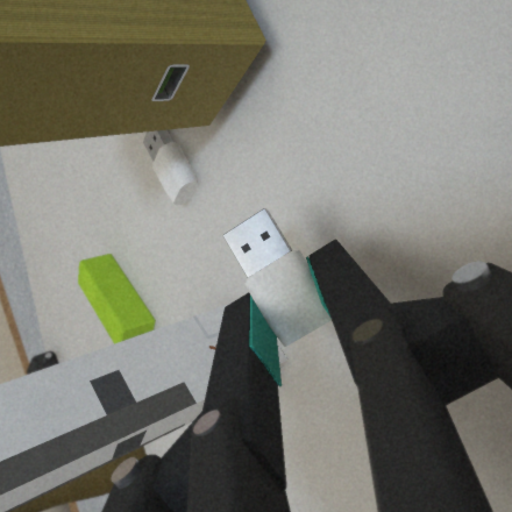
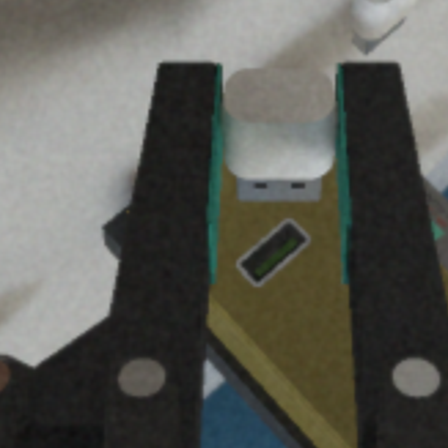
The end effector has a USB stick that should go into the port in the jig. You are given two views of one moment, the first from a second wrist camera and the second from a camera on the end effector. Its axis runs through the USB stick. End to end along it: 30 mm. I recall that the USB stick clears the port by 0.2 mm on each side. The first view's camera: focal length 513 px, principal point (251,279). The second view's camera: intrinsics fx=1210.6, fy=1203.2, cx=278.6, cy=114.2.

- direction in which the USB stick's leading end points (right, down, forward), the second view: [0.00, 0.44, 0.90]
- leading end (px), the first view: (245,222)
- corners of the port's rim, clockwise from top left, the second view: (239,264), (289,220), (307,239), (257,283)
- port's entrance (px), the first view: (170,83)
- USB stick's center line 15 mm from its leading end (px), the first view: (277,276)
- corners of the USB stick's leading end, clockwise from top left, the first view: (221,235), (264,207), (268,210), (226,236)
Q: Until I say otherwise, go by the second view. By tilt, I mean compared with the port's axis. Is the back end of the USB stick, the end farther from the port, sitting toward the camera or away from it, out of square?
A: Away from it
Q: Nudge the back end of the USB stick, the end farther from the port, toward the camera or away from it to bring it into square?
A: Toward the camera
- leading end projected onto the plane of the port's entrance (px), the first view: (175,74)
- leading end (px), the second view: (279,186)
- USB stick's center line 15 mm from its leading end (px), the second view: (279,144)
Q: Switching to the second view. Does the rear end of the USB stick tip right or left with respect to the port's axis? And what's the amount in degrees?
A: 6° left
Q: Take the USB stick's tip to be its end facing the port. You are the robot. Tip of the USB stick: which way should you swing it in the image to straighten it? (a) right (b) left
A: b
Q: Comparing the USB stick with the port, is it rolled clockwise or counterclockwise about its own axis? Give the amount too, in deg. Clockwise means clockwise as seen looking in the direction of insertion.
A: 43° clockwise
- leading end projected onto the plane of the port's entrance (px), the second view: (258,263)
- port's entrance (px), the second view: (273,252)
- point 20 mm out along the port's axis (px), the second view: (283,218)
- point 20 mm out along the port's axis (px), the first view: (201,150)
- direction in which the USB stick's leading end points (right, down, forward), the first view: [-0.50, -0.86, 0.12]
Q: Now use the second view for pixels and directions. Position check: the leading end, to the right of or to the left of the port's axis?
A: left
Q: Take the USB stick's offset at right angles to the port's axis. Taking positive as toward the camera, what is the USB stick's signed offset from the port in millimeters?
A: +3 mm
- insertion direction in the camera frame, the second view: [-0.09, 0.38, 0.92]
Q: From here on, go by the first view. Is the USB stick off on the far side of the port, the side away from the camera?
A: No
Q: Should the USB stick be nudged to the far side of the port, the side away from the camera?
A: Yes
